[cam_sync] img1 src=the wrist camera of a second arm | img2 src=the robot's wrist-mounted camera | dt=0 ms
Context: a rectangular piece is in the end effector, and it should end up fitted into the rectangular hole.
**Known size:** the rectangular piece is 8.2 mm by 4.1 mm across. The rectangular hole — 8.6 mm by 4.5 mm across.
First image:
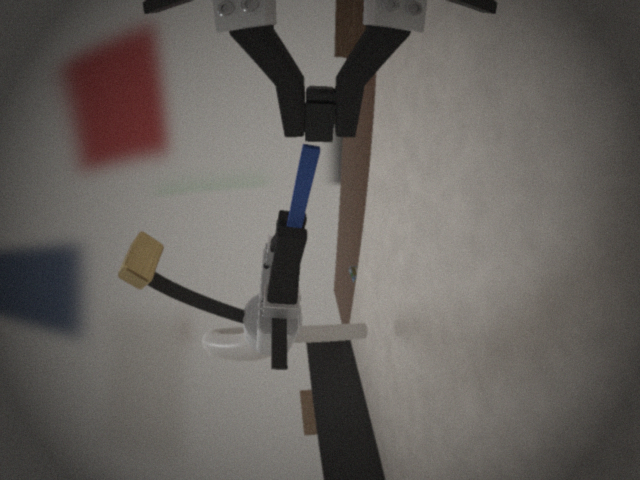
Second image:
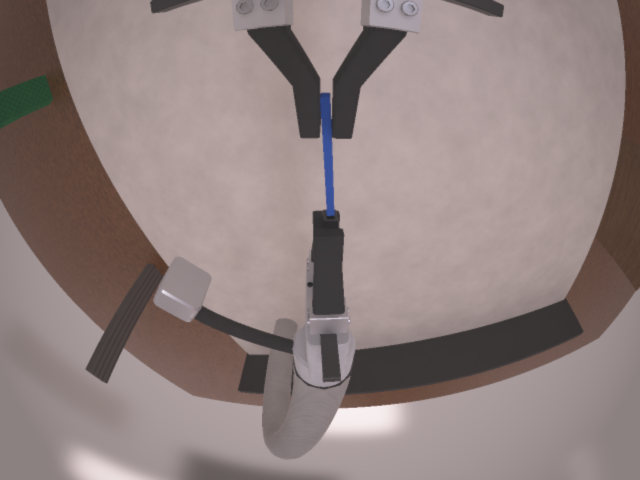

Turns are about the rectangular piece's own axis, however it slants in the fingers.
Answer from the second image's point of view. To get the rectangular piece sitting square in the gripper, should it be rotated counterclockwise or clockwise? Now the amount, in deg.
0 degrees
